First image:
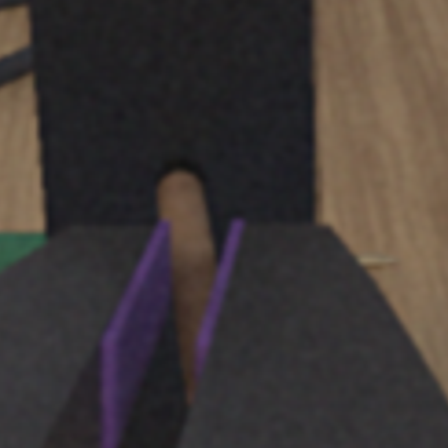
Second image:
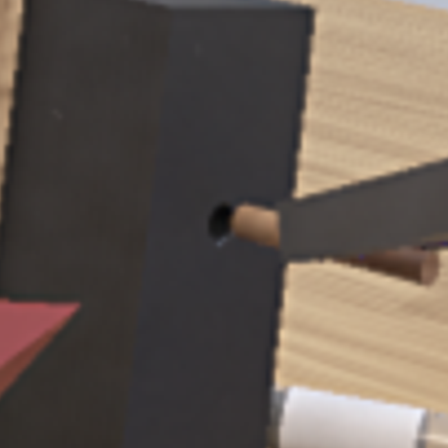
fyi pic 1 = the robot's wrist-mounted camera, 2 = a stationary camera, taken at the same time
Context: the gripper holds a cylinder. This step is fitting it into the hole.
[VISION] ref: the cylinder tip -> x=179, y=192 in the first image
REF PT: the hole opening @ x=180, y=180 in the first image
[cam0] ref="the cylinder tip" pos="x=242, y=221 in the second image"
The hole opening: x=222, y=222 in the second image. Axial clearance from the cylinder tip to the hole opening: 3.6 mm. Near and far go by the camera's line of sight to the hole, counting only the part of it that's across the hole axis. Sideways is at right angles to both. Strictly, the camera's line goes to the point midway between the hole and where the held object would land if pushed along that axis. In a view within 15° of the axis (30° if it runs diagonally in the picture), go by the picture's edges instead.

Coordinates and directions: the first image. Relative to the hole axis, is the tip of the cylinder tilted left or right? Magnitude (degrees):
Left, 6°
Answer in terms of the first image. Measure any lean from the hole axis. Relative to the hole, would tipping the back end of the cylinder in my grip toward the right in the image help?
No
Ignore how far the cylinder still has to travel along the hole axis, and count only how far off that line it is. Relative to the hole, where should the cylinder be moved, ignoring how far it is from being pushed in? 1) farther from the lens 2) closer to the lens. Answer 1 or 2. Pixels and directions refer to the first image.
1
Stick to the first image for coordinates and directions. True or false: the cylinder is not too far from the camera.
True
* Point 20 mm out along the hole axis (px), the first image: x=175, y=303
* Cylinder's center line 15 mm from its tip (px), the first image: x=195, y=282
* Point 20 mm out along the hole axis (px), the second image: x=333, y=255
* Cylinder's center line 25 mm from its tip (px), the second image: x=398, y=261
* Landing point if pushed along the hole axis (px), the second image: x=223, y=216
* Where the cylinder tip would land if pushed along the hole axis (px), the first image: x=180, y=172
